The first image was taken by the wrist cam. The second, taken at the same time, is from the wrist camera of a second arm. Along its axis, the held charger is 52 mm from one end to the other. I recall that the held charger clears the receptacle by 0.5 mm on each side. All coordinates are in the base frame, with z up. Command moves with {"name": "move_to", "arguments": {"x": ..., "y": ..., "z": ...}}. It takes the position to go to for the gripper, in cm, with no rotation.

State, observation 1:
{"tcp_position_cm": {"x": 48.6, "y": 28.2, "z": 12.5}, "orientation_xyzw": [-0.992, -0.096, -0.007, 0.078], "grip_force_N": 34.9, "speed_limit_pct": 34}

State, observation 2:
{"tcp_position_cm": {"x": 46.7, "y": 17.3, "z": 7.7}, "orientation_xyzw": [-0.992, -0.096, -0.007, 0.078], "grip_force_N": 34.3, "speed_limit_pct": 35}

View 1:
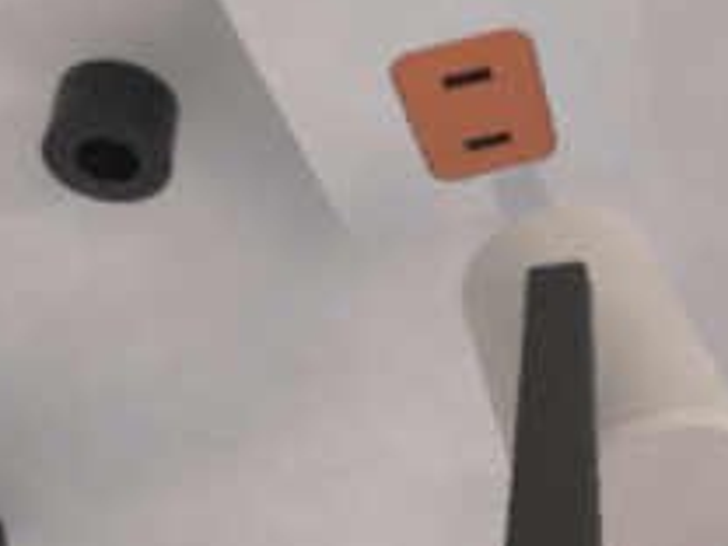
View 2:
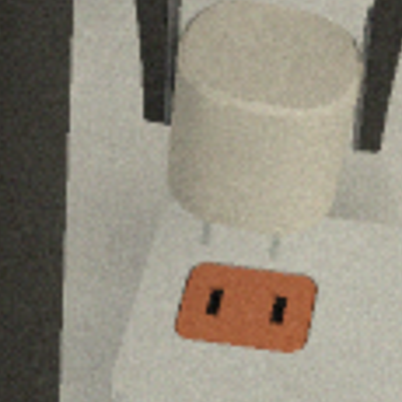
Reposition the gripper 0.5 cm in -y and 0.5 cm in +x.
{"name": "move_to", "arguments": {"x": 47.2, "y": 16.8, "z": 7.7}}
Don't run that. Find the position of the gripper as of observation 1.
{"x": 48.6, "y": 28.2, "z": 12.5}
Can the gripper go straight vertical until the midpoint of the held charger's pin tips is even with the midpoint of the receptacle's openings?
{"name": "move_to", "arguments": {"x": 46.7, "y": 17.3, "z": 5.5}}
